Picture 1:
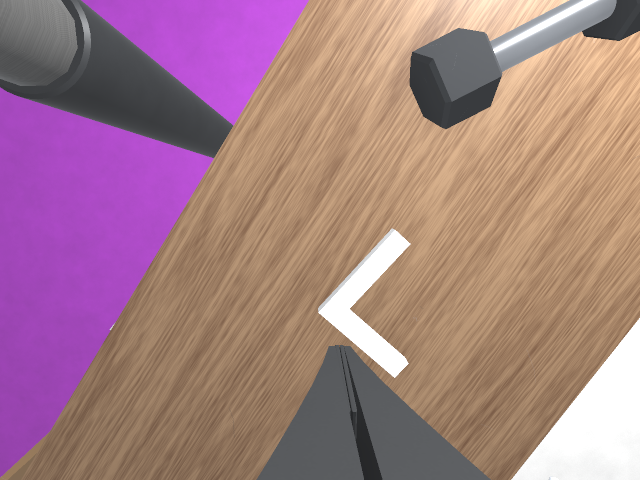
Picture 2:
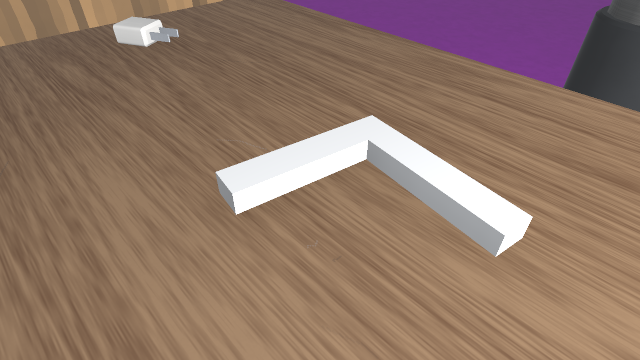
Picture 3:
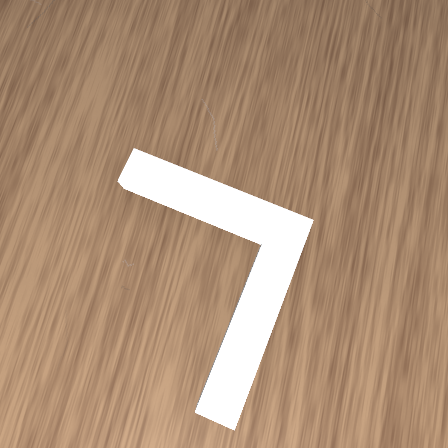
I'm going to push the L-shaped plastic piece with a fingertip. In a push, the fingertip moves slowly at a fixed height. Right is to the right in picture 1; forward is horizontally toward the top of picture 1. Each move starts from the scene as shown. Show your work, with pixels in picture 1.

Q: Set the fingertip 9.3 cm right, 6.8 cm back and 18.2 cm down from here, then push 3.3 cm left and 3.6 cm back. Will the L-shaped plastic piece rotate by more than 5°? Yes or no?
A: Center of mass: (366, 305)
Path: (425, 330) to (388, 369)
Looking along the push, its line passes 5.5 cm left of the center of mass.
Pushing on the left turns it clockwise.
Answer: Yes

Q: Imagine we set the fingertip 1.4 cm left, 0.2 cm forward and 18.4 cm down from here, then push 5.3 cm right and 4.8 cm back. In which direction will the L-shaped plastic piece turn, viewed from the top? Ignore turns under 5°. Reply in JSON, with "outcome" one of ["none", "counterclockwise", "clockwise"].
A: Center of mass: (366, 305)
Path: (305, 253) to (366, 306)
The line of the push goes through the center of mass.
That leaves almost no lever to turn it.
Answer: {"outcome": "none"}
